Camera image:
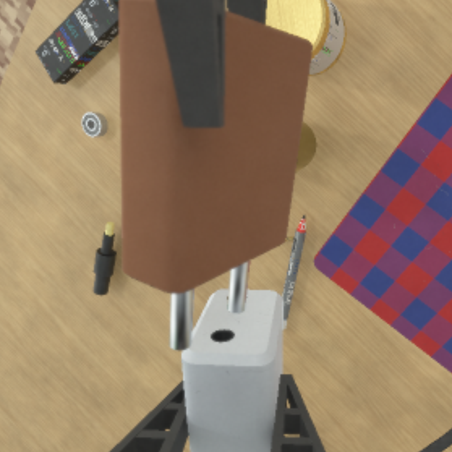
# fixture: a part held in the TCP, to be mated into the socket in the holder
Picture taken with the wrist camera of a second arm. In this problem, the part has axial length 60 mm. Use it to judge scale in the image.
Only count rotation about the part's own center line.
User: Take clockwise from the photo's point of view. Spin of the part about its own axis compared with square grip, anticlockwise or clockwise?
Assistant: Clockwise
